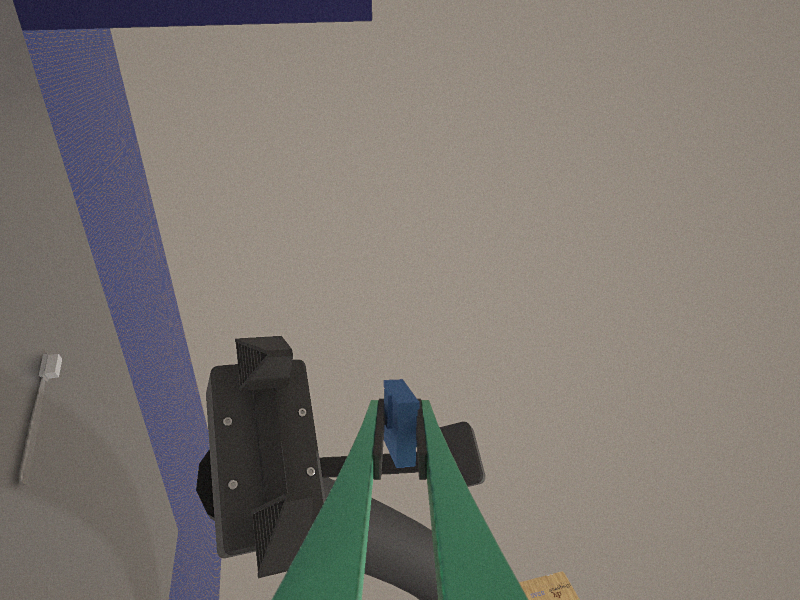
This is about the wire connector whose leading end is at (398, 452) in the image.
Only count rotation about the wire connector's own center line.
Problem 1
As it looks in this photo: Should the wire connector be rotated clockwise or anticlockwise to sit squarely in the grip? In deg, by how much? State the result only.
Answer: 13° clockwise
